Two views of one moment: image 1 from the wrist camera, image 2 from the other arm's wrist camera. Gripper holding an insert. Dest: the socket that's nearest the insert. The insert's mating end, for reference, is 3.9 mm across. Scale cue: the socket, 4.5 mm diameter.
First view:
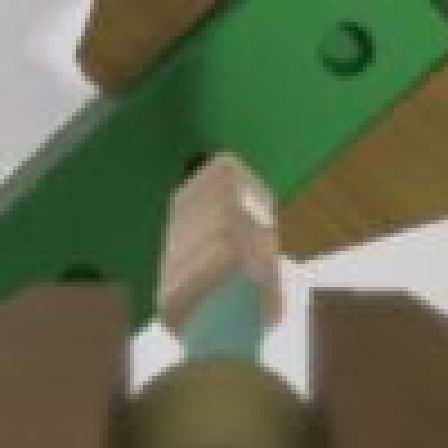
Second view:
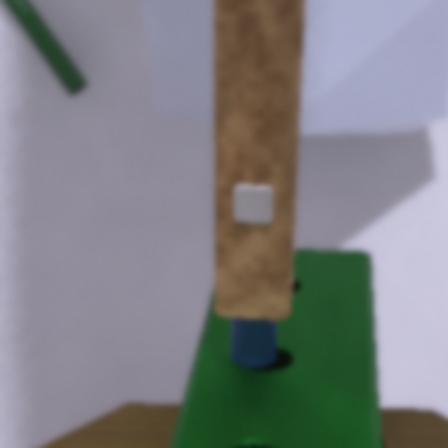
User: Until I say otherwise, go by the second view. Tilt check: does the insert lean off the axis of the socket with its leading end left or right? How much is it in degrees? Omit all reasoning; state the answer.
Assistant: 1.3° left

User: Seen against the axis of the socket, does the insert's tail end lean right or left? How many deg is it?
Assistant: 1.3° right

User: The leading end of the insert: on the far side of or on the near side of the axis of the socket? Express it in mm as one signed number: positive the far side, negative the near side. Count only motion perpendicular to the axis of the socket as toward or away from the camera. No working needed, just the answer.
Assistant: 0

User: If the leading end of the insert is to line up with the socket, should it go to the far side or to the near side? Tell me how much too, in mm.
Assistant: 0 mm
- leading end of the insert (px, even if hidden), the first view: [222, 183]
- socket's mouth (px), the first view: [212, 172]
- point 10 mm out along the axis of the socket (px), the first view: [211, 209]
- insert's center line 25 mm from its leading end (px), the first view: [221, 277]
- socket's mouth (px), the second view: [267, 358]
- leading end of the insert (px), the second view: [253, 356]
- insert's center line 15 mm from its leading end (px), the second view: [256, 193]
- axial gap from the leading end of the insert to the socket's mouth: 0 mm
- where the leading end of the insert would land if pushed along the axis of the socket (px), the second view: [253, 358]
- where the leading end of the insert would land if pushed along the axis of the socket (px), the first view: [222, 182]
